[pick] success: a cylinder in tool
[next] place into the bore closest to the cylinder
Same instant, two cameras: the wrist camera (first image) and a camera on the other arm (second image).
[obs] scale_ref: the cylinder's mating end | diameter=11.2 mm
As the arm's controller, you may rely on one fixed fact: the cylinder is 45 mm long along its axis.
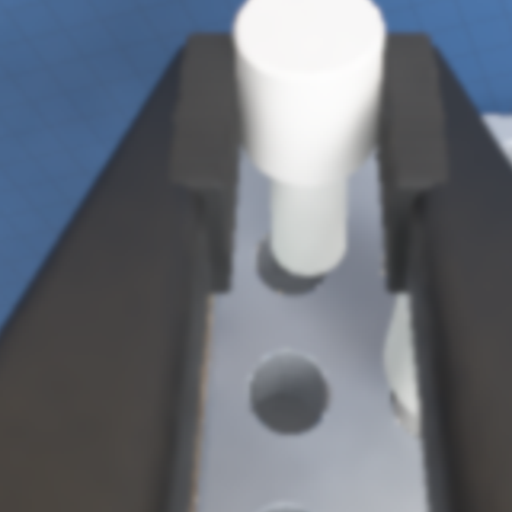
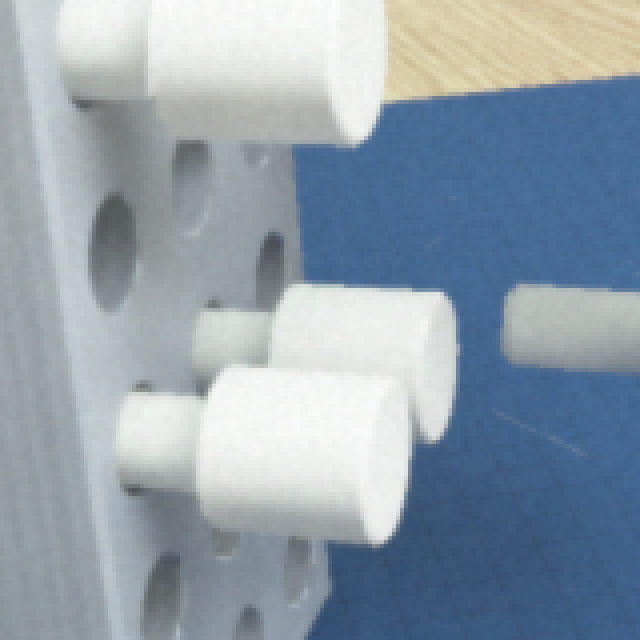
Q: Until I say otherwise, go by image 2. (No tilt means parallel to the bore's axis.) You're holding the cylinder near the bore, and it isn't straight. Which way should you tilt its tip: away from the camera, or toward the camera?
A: away
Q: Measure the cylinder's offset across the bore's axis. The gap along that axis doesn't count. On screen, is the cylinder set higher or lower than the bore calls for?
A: lower
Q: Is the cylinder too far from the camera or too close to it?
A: Too far from the camera, by 2 mm.
